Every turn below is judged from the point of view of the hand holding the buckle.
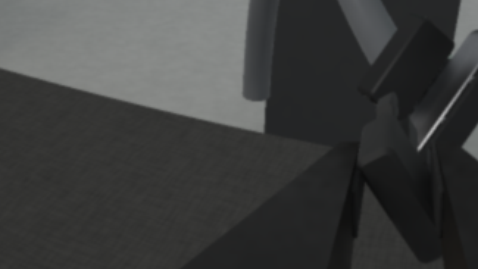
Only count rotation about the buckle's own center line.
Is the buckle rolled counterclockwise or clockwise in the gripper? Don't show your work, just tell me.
counterclockwise
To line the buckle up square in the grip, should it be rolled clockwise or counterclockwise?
clockwise
